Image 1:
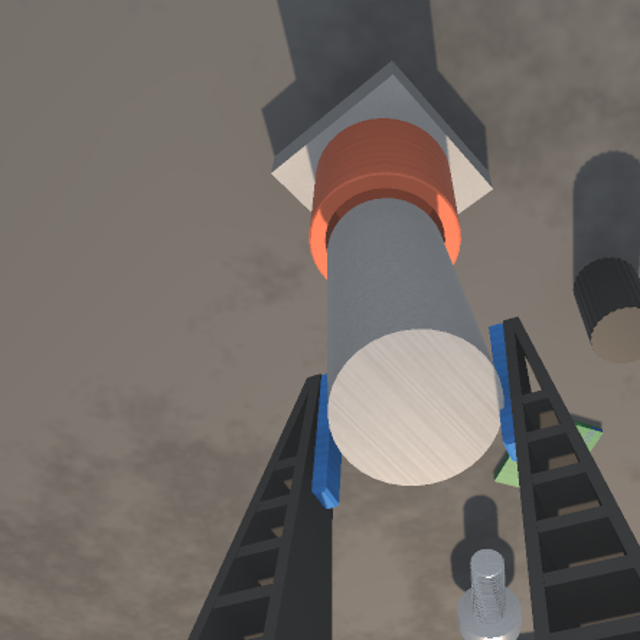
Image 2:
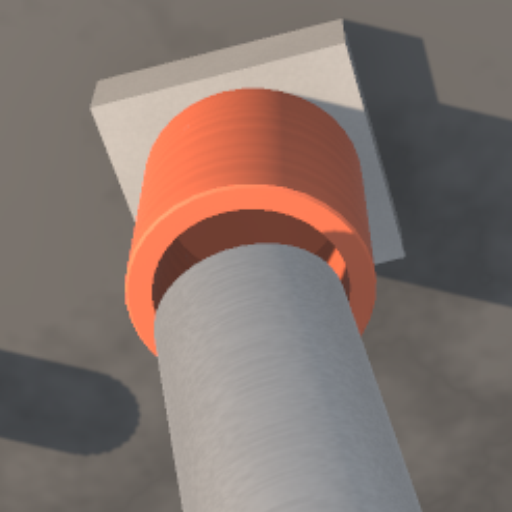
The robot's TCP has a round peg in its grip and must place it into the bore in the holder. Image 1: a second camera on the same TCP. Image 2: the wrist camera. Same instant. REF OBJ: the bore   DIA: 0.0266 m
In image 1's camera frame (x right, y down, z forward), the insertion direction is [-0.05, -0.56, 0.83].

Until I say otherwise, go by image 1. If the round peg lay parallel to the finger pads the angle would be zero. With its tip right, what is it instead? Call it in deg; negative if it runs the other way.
-11

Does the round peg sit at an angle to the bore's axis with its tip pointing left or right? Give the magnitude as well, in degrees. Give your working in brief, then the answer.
Tip at [385, 254]
50 mm back along its center line: [405, 353]
If it were straight, that would be at [390, 411]
The difference has a component of 16.2 px right
At about 6.04 px/mm, that's 16.2 / 6.04 = 2.7 mm
Its tail end leans asin(2.7 / 50) = 3° that way, so its tip points left
Answer: Left, 3°

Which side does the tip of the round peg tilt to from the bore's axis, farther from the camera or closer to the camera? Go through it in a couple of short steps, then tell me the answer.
Tip at [385, 254]
50 mm back along its center line: [405, 353]
If it were straight, that would be at [390, 411]
The difference has a component of 52.4 px closer to the camera
At about 4.63 px/mm, that's 52.4 / 4.63 = 11.3 mm
Its tail end leans asin(11.3 / 50) = 13° that way, so its tip points farther from the camera
Answer: Farther

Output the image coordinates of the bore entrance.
[385, 241]

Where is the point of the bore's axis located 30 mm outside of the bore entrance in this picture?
[387, 321]

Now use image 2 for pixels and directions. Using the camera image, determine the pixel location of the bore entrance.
[251, 293]

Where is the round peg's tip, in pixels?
[251, 317]

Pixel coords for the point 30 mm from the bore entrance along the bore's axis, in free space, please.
[248, 446]

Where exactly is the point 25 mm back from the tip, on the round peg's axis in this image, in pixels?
[289, 468]

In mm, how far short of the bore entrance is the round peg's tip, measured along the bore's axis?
5.5 mm

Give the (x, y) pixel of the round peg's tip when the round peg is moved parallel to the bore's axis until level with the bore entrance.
[251, 293]

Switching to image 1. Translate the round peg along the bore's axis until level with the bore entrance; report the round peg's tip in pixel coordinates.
[385, 241]
